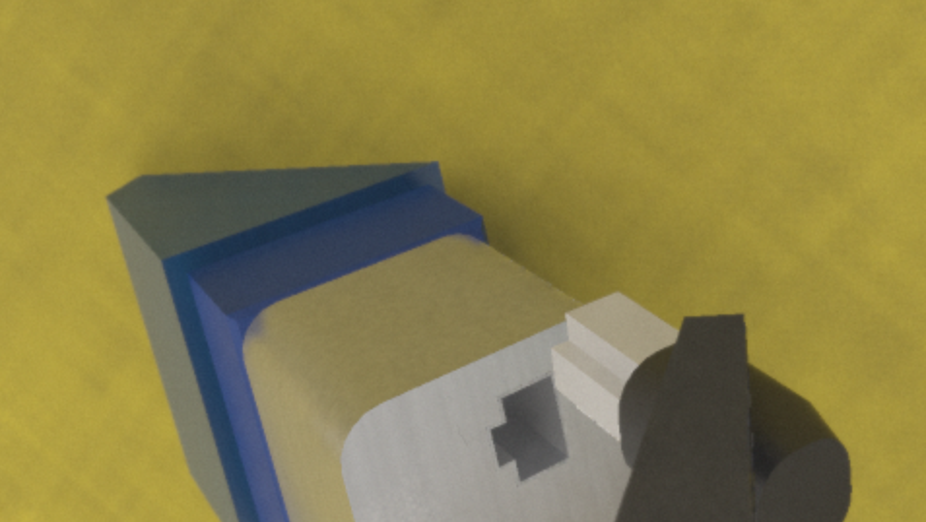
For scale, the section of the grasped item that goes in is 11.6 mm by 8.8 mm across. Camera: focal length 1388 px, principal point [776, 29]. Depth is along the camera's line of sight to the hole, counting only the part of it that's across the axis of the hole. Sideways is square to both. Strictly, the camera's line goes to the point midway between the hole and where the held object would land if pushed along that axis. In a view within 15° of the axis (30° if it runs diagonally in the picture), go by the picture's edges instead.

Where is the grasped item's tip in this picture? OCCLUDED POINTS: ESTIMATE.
[596, 348]
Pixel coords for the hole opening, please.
[535, 428]
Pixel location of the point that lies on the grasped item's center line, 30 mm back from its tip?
[764, 470]
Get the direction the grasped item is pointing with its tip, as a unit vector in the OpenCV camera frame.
[-0.62, -0.20, 0.76]
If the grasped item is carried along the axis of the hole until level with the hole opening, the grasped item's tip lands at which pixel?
[512, 292]
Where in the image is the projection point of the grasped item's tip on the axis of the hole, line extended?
[619, 497]
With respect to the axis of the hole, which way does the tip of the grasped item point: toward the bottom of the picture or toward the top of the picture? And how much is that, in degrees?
Up, 1.3°
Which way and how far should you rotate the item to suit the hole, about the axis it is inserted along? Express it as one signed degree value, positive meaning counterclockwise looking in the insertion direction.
+3.0°
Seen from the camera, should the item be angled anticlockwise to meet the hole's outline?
Yes
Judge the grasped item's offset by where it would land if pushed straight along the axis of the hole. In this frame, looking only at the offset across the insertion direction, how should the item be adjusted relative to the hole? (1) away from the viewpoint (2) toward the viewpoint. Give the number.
1
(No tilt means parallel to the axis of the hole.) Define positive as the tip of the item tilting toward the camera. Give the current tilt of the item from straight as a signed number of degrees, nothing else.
4.2
